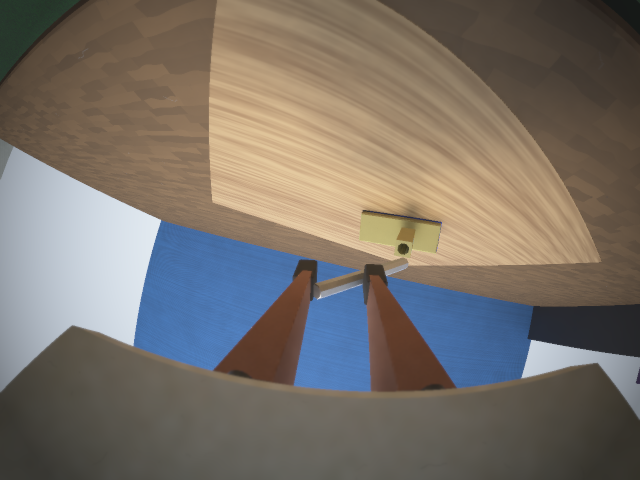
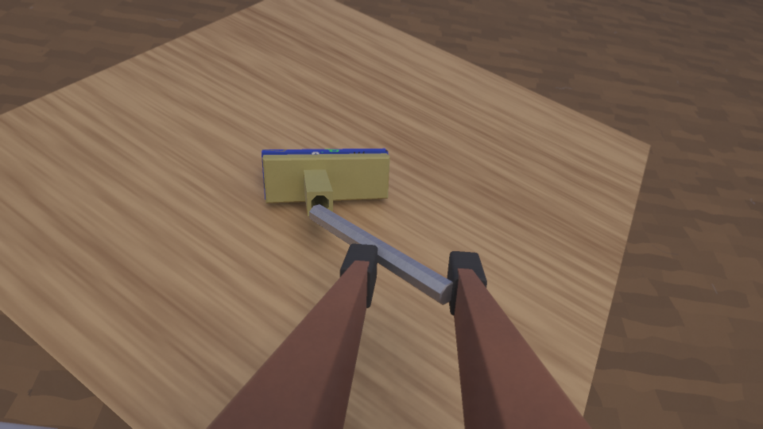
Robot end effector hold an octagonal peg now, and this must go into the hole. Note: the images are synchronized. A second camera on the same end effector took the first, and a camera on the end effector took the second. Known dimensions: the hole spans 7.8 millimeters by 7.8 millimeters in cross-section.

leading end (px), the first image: (404, 263)
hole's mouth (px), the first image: (403, 249)
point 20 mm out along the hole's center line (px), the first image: (399, 259)
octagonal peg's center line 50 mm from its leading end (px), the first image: (344, 282)
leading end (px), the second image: (316, 212)
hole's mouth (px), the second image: (320, 203)
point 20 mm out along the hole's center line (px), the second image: (324, 221)
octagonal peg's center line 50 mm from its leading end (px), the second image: (404, 267)
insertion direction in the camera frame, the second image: [-0.22, -0.37, 0.90]
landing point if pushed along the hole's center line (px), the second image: (313, 198)
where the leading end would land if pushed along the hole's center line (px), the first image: (406, 253)
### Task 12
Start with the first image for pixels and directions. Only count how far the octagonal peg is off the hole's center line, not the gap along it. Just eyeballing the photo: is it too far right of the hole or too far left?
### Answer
It's too far right.
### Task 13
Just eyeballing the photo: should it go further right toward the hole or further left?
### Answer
It should go further left.
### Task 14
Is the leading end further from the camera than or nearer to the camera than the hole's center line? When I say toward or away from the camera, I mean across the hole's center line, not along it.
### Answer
further
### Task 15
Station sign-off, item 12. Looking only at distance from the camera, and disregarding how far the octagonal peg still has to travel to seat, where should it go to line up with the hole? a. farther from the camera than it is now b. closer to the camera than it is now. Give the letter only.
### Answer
b
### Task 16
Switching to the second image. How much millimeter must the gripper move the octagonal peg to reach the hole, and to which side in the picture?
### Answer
2.3 mm to the right
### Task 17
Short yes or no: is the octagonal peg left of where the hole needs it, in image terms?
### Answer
Yes
